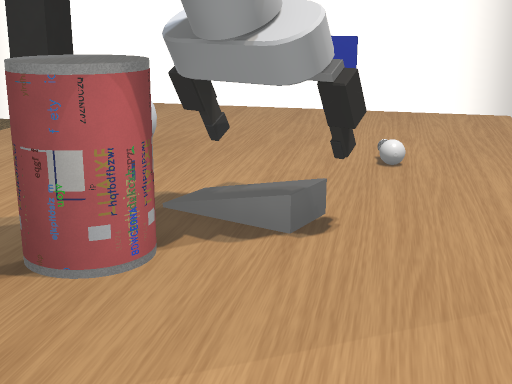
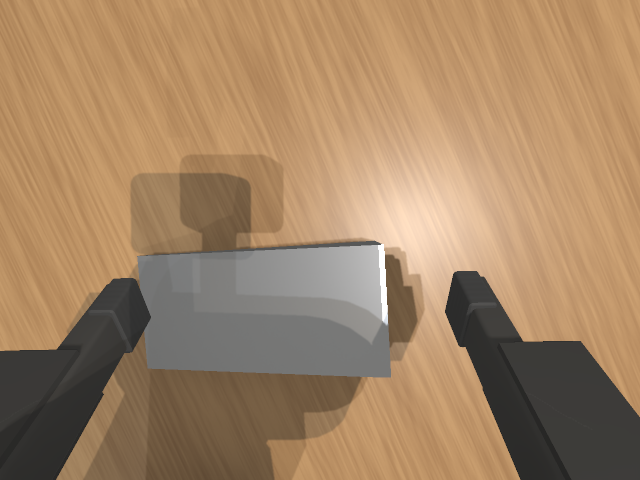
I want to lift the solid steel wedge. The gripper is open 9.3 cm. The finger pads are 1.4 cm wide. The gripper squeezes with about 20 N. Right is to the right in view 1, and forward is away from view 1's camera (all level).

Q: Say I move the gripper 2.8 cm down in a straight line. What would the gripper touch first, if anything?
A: Nothing
